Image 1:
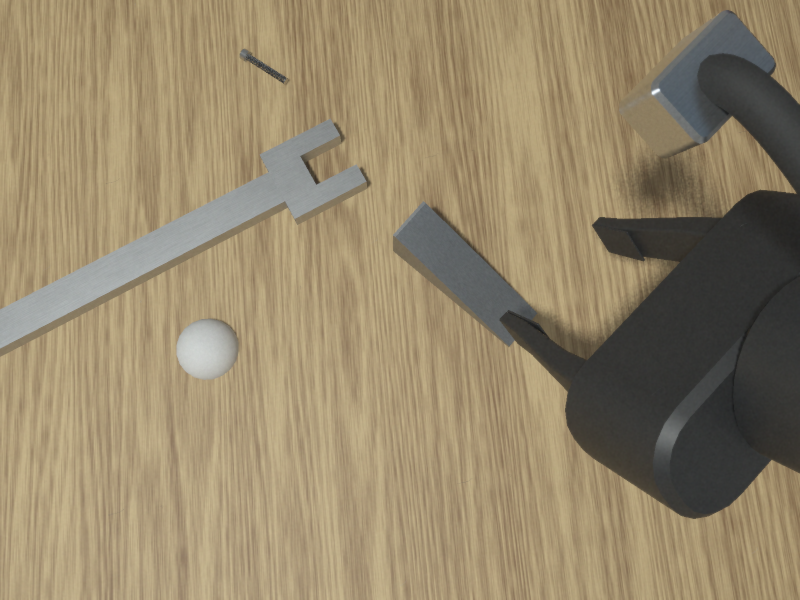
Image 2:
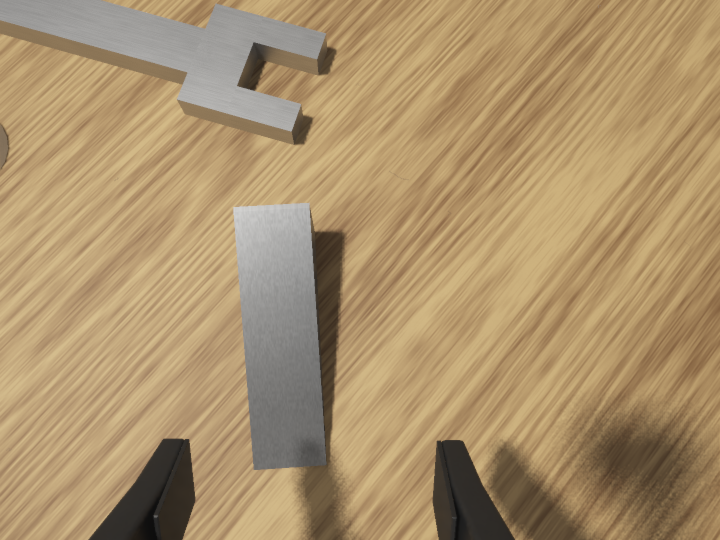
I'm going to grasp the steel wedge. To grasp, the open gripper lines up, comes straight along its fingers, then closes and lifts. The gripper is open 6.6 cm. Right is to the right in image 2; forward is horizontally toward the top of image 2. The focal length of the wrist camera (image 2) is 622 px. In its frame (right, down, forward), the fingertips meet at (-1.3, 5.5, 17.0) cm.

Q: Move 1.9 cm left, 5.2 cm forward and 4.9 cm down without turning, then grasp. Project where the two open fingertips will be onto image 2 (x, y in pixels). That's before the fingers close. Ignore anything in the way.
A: (181, 313) and (360, 314)

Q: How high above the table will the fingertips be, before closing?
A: 3.7 cm

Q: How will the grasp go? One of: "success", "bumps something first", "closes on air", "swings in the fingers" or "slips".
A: closes on air
